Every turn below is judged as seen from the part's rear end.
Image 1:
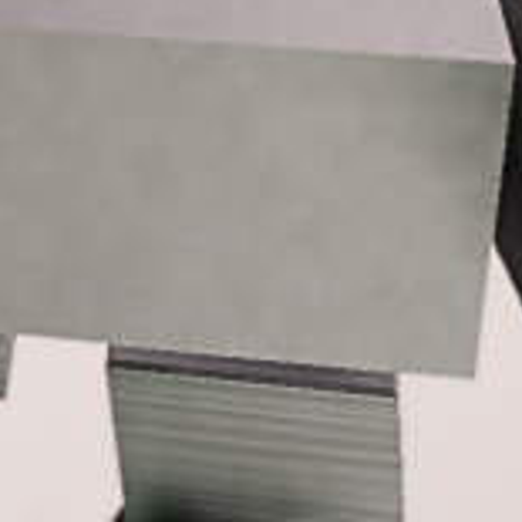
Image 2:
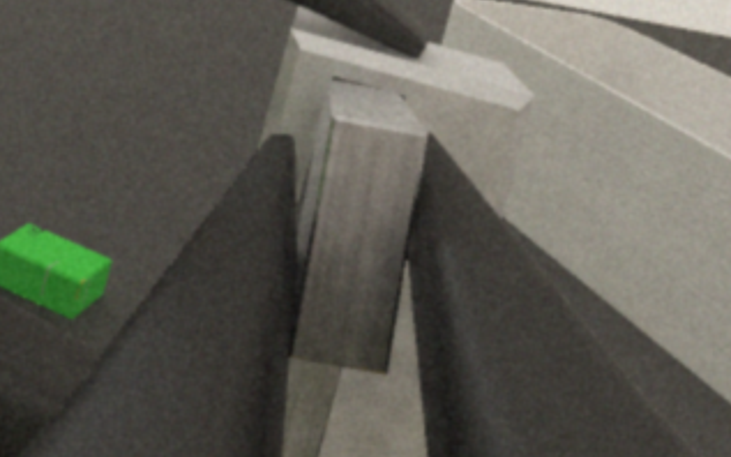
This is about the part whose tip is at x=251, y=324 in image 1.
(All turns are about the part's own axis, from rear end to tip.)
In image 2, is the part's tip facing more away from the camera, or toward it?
away
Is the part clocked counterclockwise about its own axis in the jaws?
no
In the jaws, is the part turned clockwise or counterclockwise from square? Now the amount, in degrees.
clockwise, 11°
